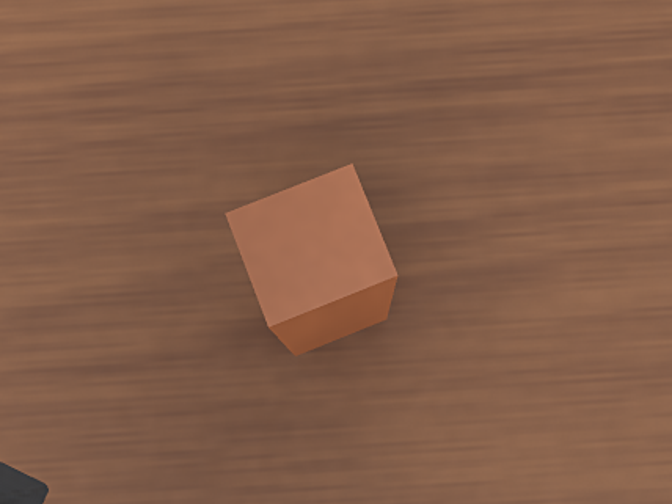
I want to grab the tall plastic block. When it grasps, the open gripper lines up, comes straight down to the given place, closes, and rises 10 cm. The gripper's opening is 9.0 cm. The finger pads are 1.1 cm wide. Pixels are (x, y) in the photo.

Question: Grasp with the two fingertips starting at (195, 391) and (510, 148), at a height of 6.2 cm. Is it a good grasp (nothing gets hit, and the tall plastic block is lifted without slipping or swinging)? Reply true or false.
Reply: true
